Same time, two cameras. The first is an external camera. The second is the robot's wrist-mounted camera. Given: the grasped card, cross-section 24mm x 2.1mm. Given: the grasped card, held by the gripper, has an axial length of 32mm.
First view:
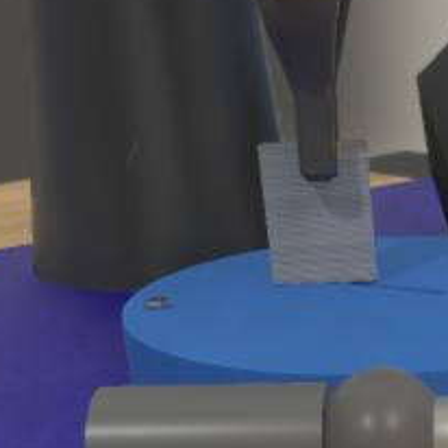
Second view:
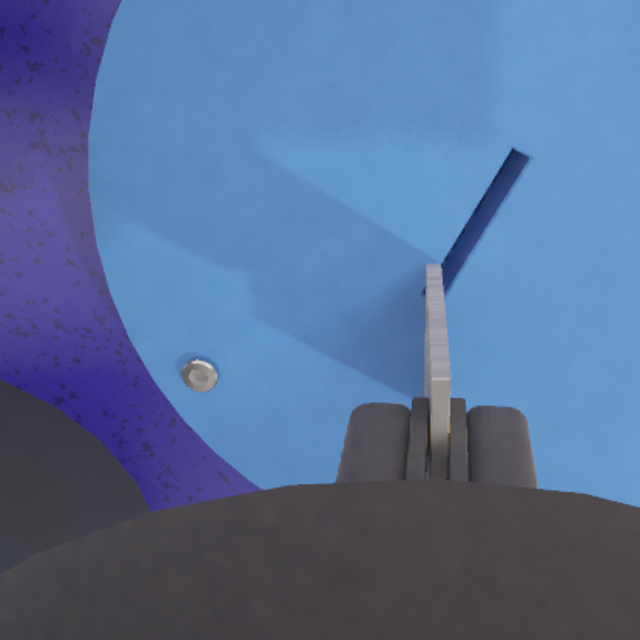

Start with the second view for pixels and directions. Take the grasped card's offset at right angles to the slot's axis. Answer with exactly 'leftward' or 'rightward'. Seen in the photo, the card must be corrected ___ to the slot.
rightward

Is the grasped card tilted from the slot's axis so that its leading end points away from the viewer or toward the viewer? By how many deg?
1 degree toward

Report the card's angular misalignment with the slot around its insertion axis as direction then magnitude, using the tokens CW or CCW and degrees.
CCW 28

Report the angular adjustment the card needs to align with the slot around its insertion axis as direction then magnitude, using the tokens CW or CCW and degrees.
CW 28

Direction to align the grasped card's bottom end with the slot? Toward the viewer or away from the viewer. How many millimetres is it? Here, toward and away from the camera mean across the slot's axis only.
17.0 mm toward

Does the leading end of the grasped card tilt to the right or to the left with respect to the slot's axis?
left

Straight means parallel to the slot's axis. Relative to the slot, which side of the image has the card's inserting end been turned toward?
Left

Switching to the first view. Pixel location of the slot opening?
(399, 287)

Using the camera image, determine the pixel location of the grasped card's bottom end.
(326, 281)

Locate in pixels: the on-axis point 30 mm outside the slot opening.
(391, 154)

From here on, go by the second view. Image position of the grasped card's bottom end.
(432, 338)

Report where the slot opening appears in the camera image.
(474, 229)

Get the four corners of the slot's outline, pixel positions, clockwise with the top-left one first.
(512, 148), (530, 158), (439, 303), (423, 294)

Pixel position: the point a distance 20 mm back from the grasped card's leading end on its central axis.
(435, 411)

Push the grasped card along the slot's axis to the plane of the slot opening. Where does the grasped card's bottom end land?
(432, 337)

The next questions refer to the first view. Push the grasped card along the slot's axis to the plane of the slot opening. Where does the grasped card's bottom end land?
(326, 283)

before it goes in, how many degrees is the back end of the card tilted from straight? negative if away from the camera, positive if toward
+3°

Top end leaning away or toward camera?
toward

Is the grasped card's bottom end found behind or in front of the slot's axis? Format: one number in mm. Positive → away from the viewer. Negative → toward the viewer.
6.8
